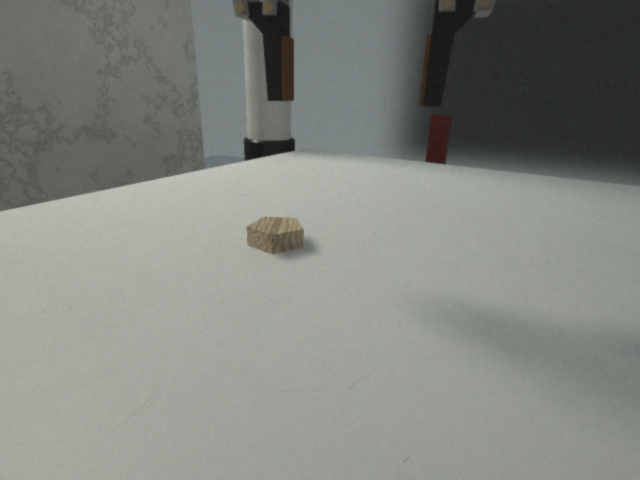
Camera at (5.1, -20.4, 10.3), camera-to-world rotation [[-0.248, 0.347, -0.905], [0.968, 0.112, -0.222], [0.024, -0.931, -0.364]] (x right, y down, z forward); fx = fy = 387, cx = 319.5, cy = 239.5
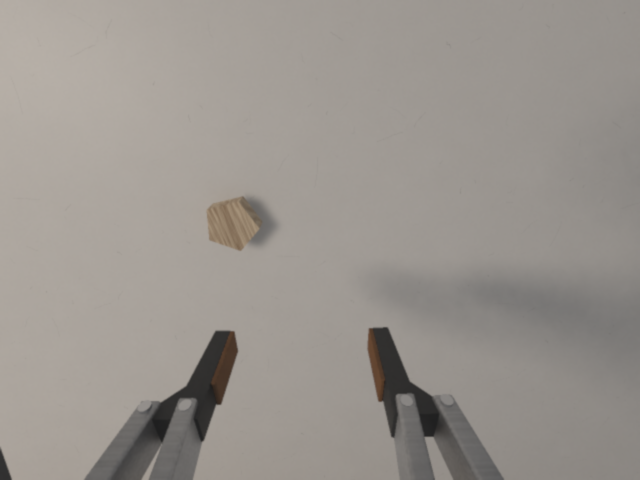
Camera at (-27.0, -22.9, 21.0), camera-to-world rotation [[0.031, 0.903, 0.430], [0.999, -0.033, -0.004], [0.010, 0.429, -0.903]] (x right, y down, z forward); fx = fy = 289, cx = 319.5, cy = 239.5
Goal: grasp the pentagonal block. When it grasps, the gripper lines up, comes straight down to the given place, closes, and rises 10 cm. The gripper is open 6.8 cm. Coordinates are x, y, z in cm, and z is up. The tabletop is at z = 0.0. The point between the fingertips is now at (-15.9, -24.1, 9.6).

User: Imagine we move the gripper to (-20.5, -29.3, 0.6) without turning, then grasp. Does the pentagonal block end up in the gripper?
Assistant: Yes

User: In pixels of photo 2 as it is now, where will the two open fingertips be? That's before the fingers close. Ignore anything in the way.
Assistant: (186, 203) and (279, 202)

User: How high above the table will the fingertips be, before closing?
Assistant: 0.6 cm

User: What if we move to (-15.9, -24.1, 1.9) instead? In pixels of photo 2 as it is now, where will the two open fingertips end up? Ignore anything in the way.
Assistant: (262, 265) and (351, 263)

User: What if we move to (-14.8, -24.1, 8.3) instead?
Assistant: (244, 339) and (362, 336)

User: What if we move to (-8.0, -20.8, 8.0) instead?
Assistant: (308, 408) and (407, 406)

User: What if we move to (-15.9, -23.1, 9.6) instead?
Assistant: (255, 340) and (386, 337)

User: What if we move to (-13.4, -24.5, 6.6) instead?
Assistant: (246, 335) and (351, 333)

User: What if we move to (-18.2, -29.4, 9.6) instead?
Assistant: (120, 308) and (260, 305)

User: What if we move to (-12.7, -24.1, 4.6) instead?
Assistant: (260, 322) and (354, 320)

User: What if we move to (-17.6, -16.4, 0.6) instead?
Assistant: (361, 234) and (449, 232)
